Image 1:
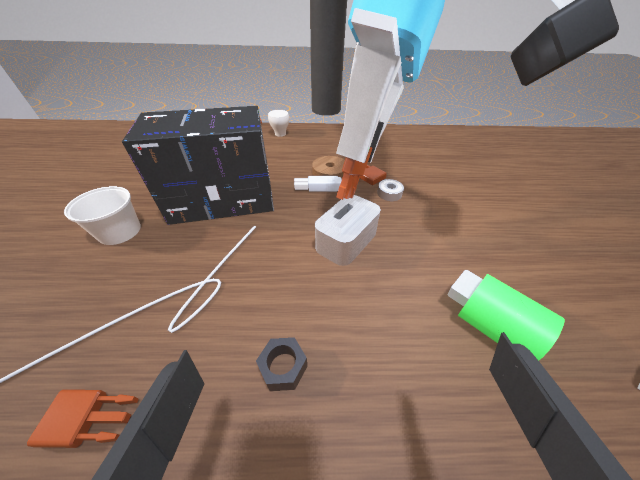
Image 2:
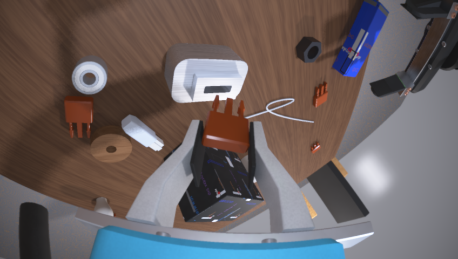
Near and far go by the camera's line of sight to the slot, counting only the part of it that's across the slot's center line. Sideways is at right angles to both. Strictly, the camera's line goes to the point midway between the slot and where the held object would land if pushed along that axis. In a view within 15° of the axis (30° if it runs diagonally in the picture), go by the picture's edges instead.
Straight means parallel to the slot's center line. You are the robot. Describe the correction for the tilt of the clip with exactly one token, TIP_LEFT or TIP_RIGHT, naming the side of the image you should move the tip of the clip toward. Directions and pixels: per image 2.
TIP_LEFT

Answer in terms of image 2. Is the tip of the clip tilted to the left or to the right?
The tip is tilted to the right.

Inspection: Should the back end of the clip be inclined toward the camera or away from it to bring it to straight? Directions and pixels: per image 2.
The back end should be inclined 19.5° away from the camera.

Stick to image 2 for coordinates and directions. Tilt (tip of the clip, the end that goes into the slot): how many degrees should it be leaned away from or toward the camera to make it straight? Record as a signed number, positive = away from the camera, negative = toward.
-19.5°

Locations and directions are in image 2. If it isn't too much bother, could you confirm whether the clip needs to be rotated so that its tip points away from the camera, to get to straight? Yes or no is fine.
No

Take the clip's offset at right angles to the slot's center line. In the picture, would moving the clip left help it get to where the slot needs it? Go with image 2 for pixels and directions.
Yes

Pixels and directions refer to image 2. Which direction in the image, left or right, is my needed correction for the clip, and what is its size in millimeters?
Left, 2 mm

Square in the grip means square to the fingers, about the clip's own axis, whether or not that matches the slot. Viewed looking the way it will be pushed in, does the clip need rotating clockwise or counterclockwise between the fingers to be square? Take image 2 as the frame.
counterclockwise

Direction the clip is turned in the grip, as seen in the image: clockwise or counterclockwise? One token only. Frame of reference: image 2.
clockwise

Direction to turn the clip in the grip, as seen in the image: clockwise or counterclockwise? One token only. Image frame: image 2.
counterclockwise
